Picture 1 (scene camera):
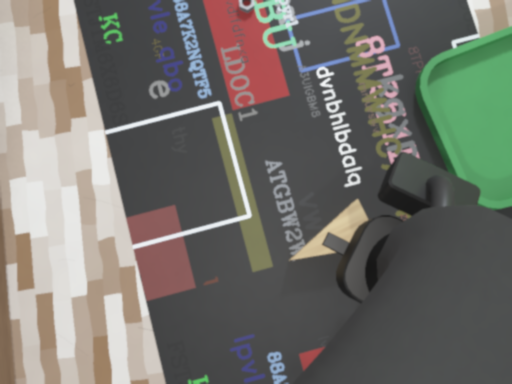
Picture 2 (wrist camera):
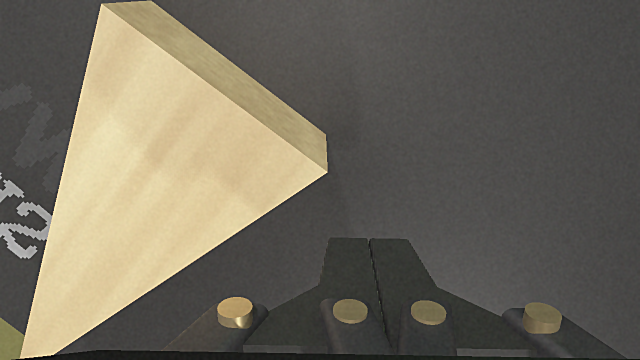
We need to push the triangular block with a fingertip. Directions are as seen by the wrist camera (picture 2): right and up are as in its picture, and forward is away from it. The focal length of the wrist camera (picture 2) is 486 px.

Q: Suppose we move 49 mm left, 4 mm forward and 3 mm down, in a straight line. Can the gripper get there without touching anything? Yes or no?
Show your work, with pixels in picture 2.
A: Path of the gripper's tip: (367, 264) to (112, 273)
Height above the table: 15 mm to 13 mm
After 24 mm, a finger hits the triangular block at (186, 265).
Answer: No

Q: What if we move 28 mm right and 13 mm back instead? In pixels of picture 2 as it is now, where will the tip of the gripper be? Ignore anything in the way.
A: (545, 277)
